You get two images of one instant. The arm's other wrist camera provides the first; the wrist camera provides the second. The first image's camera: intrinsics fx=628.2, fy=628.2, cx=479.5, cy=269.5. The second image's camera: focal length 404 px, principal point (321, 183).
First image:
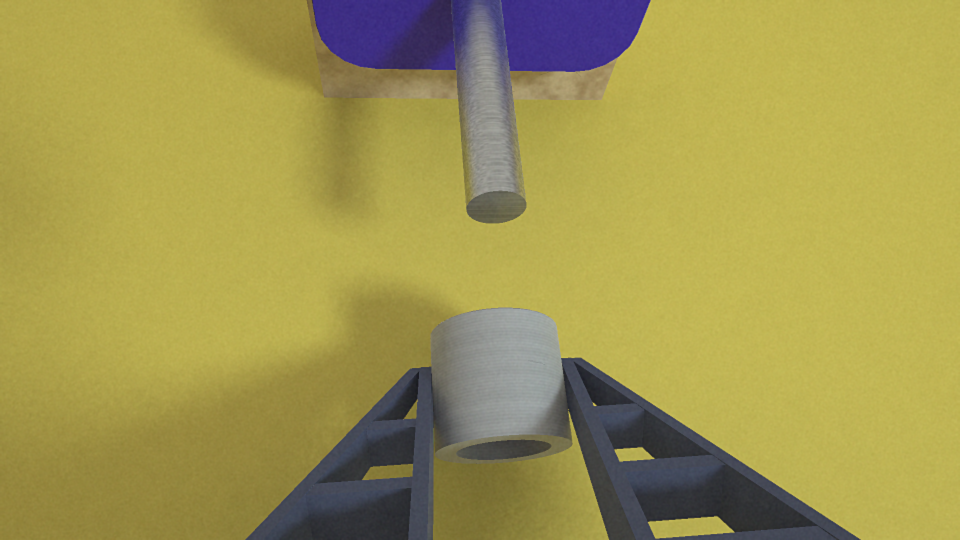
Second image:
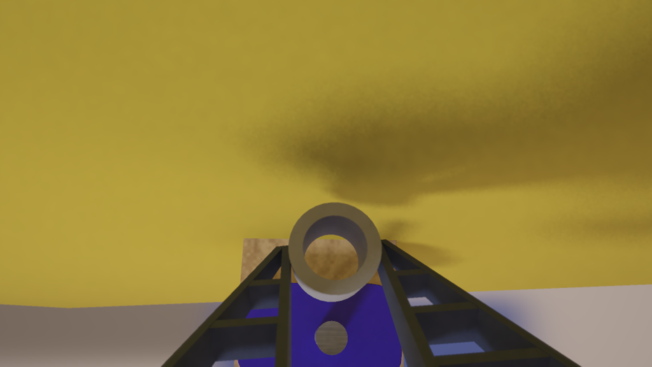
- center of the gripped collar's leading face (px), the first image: (493, 332)
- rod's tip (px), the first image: (496, 207)
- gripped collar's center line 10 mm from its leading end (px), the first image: (498, 390)
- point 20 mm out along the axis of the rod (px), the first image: (509, 334)
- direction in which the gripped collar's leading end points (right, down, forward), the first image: [-0.07, -0.89, 0.45]
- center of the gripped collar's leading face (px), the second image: (331, 261)
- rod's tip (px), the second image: (331, 337)
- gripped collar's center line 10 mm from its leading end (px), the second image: (333, 254)
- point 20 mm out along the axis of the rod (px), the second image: (335, 338)
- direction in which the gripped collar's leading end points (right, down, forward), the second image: [-0.02, 0.35, 0.94]
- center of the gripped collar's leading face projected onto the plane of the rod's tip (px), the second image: (329, 268)
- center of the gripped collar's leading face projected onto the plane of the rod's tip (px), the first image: (487, 267)
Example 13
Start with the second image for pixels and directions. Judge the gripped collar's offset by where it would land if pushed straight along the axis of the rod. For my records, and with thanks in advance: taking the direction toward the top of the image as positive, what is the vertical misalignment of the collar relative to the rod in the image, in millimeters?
+19 mm
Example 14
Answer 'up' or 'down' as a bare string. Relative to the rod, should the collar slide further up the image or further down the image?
down
